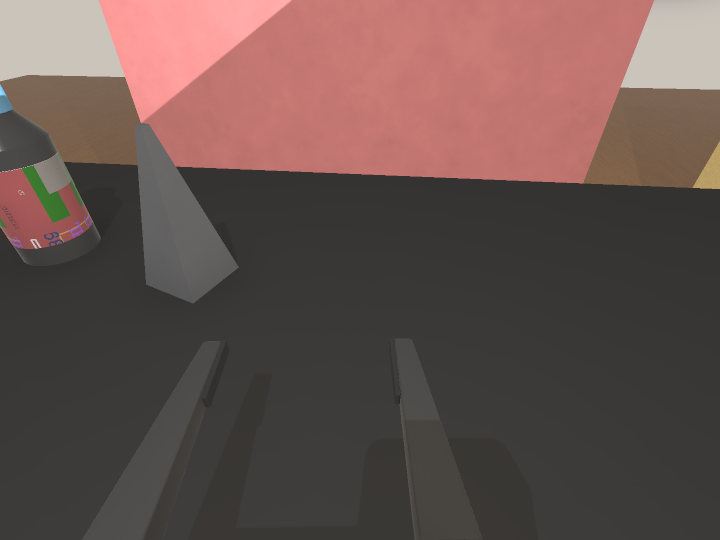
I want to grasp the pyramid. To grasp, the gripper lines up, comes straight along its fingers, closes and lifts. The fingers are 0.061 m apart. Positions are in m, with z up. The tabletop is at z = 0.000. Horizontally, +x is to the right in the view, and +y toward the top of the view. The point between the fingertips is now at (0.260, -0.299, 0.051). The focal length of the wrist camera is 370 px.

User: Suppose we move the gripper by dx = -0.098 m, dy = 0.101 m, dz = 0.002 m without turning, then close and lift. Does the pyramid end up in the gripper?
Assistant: No.
